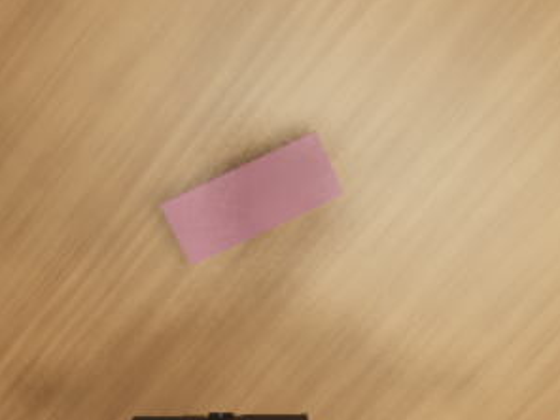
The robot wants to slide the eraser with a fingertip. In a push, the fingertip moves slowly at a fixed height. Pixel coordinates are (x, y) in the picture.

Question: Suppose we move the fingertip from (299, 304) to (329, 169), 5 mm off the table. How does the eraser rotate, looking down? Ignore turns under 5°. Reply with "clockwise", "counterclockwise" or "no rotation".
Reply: counterclockwise
